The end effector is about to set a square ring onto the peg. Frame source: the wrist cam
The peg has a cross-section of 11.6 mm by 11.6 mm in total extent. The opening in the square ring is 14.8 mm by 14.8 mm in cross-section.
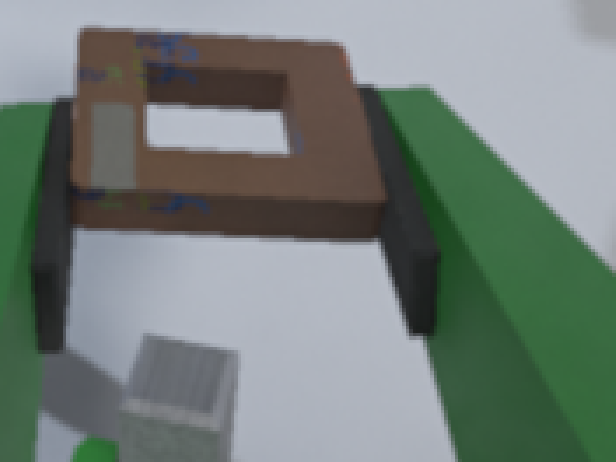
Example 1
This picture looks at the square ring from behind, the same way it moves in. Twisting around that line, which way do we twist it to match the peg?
Clockwise.
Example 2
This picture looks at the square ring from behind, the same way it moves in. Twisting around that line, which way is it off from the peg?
Counterclockwise.
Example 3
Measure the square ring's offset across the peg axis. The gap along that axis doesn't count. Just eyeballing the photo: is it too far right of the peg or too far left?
It's too far right.
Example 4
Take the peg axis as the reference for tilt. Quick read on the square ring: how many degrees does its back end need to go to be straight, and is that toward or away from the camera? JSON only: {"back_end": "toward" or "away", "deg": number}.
{"back_end": "toward", "deg": 7}
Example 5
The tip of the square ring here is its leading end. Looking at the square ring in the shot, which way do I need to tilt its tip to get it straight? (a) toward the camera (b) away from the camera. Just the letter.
b
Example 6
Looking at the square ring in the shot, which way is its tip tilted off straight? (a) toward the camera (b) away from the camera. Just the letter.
a
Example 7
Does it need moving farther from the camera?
No.
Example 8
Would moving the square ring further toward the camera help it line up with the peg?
Yes
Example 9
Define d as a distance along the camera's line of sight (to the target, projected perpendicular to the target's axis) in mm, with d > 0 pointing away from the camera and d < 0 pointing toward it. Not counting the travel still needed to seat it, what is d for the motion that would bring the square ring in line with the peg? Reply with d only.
-3.2
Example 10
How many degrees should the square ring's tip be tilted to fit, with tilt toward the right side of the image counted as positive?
4°
